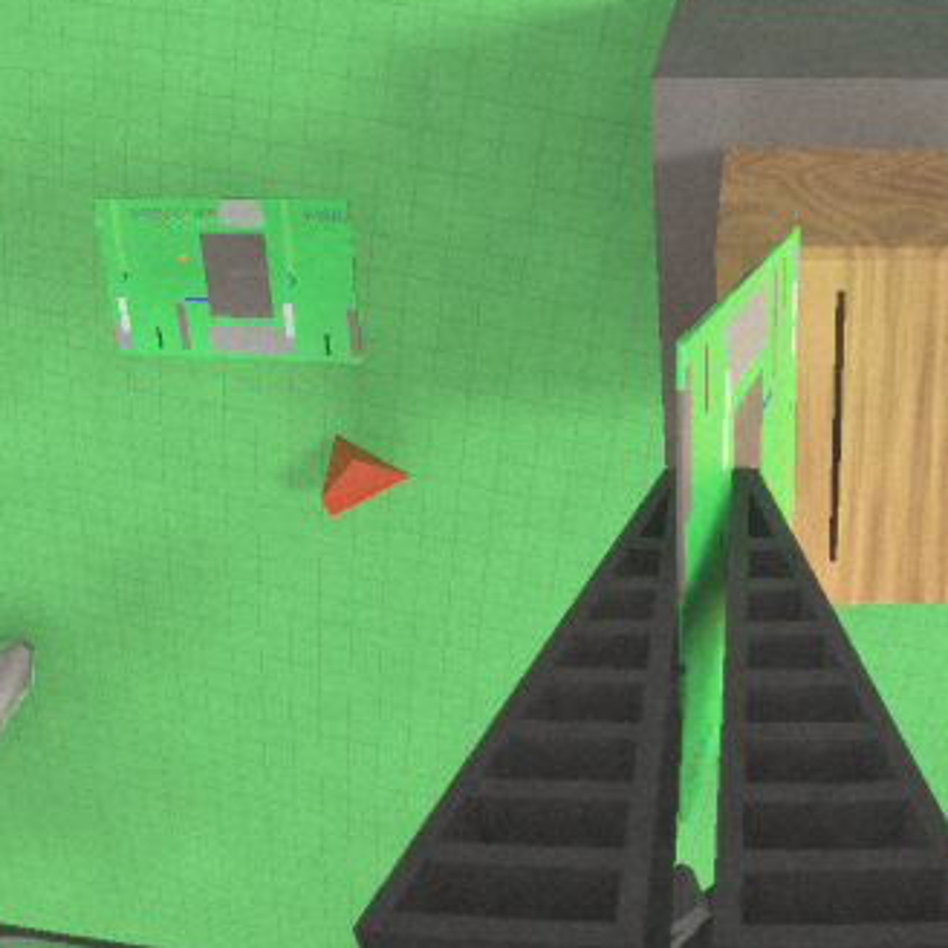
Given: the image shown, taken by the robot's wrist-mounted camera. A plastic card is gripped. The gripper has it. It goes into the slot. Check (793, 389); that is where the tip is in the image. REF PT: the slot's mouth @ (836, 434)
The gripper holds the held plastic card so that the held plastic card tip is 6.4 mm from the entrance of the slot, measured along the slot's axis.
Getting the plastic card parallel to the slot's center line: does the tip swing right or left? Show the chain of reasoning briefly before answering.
Tip at (793, 389)
50 mm back along its center line: (741, 488)
If it were straight, that would be at (801, 570)
The difference has a component of 52.4 px left
At about 7.74 px/mm, that's 52.4 / 7.74 = 6.8 mm
Its rear end leans asin(6.8 / 50) = 8° that way, so its tip points right
Final answer: Left

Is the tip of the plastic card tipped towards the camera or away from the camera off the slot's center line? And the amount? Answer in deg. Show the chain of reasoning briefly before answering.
Tip at (793, 389)
50 mm back along its center line: (741, 488)
If it were straight, that would be at (801, 570)
The difference has a component of 77.3 px towards the camera
At about 6.38 px/mm, that's 77.3 / 6.38 = 12.1 mm
Its rear end leans asin(12.1 / 50) = 14° that way, so its tip points away from the camera
Final answer: 14 degrees away

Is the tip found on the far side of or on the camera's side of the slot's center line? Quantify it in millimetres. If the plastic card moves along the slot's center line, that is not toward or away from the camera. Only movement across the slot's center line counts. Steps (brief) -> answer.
Tip at (793, 389), slot at (836, 434)
Gap along the axis ≈ 6.4 mm
Pushed straight in, it lands at (792, 371)
Its miss has a component of 66.1 px towards the camera
Scale that way ≈ 5.12 px/mm
Offset = 66.1 / 5.12 = 12.9 mm
Final answer: 12.9 mm to the camera's side

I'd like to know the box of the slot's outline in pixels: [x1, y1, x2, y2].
[828, 295, 845, 558]

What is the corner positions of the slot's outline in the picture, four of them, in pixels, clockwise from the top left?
(836, 295), (845, 295), (837, 558), (828, 558)

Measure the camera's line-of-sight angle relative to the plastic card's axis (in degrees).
17
